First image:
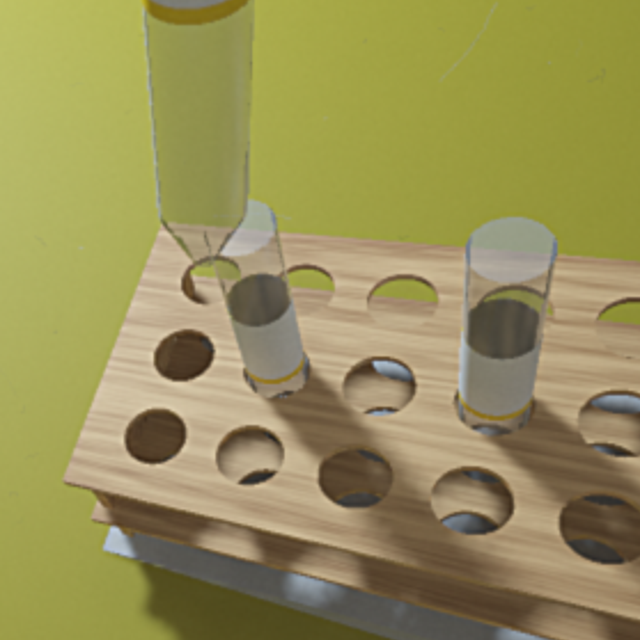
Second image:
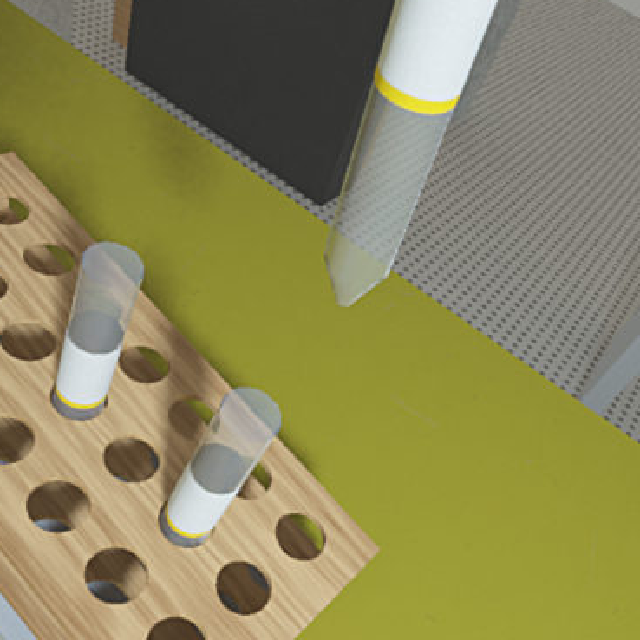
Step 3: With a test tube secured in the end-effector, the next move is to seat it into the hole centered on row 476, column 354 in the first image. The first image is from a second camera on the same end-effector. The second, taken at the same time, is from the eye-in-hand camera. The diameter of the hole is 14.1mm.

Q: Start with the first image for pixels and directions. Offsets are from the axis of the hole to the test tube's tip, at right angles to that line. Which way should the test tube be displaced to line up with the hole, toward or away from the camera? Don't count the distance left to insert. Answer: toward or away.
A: toward
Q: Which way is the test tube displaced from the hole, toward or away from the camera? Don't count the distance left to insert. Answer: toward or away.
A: away
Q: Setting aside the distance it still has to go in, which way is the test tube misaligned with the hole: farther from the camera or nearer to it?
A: Farther
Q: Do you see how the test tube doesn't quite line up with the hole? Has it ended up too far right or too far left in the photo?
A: It's ended up too far left.
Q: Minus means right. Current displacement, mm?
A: 15.5 mm
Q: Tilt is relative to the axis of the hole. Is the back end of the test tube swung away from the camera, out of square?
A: Yes
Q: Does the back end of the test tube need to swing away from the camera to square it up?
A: No
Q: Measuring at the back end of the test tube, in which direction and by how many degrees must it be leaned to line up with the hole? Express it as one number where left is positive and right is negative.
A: +10°
